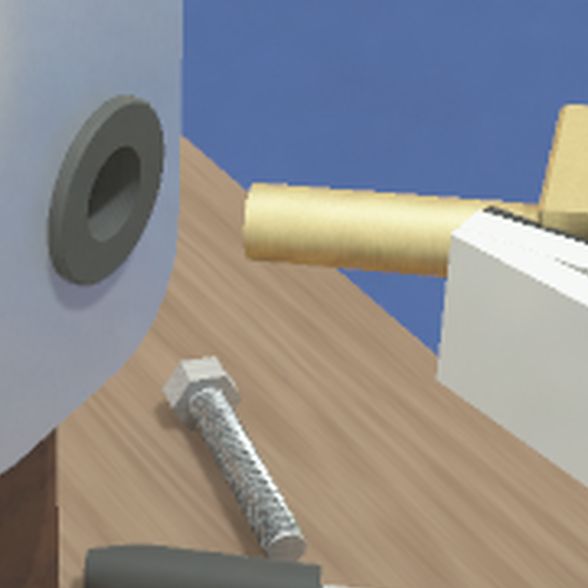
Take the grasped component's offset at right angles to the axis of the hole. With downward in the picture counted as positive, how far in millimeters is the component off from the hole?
-1.5 mm
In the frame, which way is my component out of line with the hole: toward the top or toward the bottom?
top
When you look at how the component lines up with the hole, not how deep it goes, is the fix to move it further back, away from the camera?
Yes
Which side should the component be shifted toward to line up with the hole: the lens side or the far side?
the far side
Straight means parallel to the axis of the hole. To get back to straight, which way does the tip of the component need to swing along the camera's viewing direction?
Away from the camera
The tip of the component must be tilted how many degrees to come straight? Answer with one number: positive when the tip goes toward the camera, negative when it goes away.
-13.0°
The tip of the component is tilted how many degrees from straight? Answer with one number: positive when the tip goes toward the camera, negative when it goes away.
+13.0°
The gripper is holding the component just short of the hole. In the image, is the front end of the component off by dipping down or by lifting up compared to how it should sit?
down
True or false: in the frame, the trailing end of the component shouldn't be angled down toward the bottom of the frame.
False
